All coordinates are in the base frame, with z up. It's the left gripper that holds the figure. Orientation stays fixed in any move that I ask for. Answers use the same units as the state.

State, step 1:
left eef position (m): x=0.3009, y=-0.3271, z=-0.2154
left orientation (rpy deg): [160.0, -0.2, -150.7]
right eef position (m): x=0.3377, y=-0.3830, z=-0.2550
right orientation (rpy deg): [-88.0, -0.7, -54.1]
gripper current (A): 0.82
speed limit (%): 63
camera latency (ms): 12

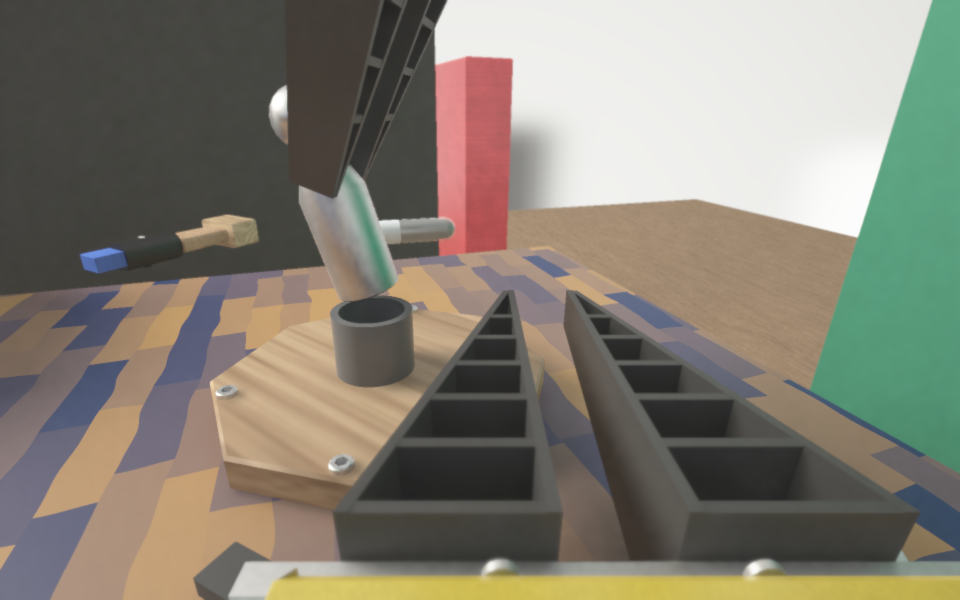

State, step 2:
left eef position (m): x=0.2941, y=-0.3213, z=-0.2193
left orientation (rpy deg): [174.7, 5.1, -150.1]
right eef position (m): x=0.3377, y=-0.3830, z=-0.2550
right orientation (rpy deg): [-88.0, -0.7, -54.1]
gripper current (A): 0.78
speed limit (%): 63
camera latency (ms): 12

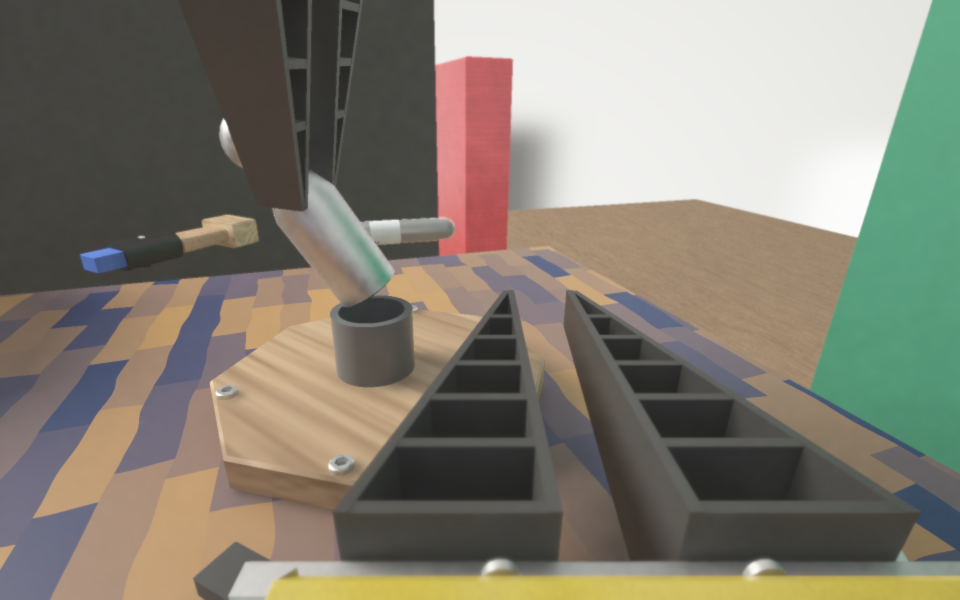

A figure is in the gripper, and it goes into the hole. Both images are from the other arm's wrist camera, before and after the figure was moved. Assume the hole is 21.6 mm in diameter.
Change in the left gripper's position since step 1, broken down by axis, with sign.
x=-0.0068, y=0.0058, z=-0.0039
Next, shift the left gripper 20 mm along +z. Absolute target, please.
x=0.2941, y=-0.3213, z=-0.1993
